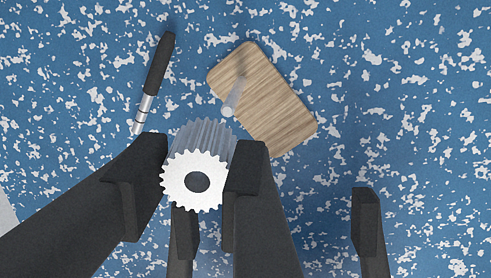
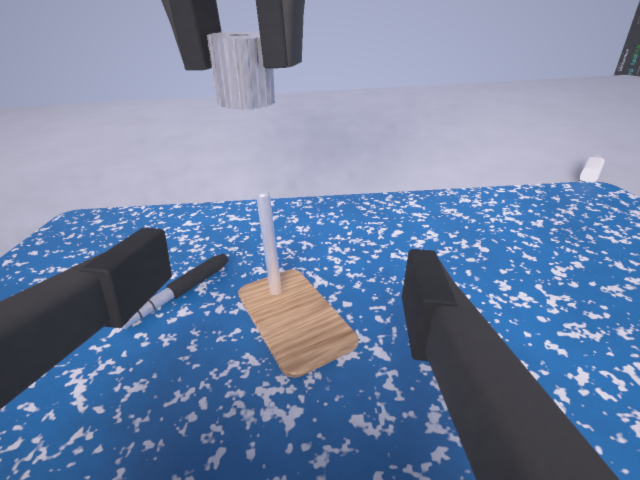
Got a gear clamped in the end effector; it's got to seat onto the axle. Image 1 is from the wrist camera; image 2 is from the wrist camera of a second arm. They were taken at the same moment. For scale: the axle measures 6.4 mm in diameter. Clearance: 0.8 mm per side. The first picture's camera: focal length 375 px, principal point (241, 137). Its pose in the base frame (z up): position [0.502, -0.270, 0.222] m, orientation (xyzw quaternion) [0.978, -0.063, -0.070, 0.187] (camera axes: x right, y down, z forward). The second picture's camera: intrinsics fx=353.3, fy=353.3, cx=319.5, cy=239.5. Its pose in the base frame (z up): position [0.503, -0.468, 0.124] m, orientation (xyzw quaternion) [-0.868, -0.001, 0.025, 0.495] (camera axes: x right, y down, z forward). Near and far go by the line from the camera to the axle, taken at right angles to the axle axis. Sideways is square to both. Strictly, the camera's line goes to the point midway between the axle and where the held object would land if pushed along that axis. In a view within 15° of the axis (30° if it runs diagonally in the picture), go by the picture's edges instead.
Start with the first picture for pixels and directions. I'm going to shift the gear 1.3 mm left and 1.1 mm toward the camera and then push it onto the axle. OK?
Not yet. That move goes the wrong way. Swing the gear's back end 6 degrees left and 2 degrees toward the camera, pivoting on its leading end. Move the gear 1.3 mm right and 1.1 mm toward the camera. Then push it straight on.
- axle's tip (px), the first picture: (227, 111)
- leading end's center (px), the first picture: (206, 146)
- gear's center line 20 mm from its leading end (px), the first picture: (198, 176)
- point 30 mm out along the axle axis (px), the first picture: (215, 135)
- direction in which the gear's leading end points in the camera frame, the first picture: [0.04, -0.45, 0.89]
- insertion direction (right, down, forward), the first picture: [0.11, -0.37, 0.92]
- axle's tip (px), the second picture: (262, 192)
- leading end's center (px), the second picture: (246, 101)
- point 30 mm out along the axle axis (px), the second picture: (253, 125)
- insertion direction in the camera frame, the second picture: [0.04, 0.86, 0.51]
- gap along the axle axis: 39.3 mm
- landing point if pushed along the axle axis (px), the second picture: (259, 192)
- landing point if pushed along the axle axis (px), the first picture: (223, 111)
